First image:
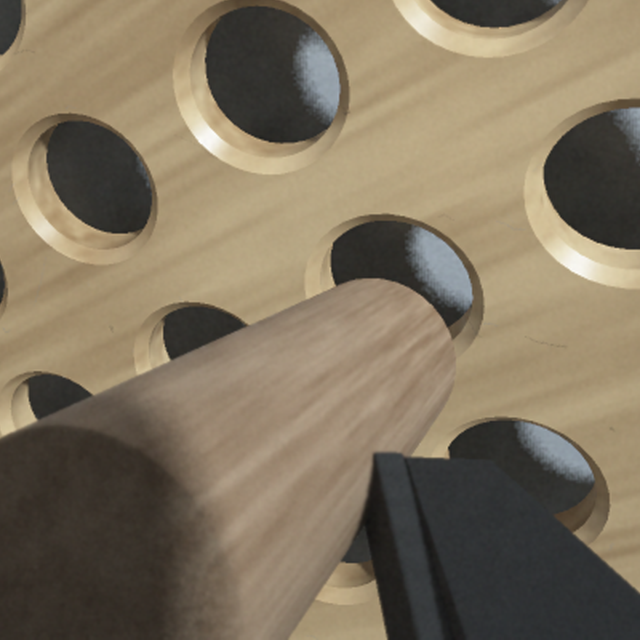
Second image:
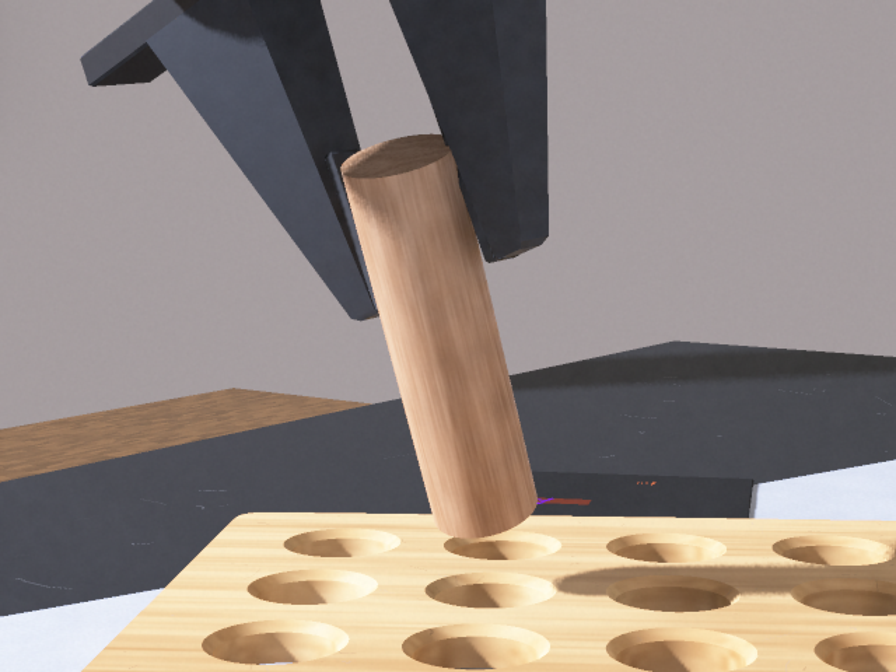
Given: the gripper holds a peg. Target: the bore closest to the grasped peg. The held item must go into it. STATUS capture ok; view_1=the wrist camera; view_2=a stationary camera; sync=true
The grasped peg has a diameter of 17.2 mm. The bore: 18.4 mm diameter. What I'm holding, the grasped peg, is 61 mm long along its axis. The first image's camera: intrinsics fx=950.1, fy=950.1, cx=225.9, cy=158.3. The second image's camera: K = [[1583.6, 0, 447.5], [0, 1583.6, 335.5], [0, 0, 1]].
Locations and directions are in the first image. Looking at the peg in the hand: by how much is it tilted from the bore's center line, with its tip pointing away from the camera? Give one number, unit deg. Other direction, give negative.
+20
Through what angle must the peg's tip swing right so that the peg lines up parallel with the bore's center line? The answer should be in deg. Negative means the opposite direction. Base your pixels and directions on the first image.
-8
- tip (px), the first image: [374, 358]
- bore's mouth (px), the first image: [391, 296]
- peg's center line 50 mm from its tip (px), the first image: [176, 524]
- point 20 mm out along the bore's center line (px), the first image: [349, 393]
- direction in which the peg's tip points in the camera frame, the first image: [0.37, 0.01, 0.93]
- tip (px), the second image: [485, 508]
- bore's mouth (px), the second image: [490, 589]
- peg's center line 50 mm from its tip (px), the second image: [415, 227]
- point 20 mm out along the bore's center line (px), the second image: [489, 468]
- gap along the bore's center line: 13.3 mm
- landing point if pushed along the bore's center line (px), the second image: [486, 588]
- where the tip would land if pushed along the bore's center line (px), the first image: [399, 297]
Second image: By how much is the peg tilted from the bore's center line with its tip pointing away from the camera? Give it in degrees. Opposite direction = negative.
+18
